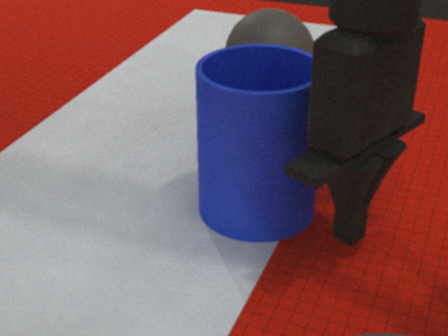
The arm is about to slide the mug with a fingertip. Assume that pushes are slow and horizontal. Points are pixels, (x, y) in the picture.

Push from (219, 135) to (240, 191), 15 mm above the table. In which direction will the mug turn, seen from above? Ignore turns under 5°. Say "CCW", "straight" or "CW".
CCW
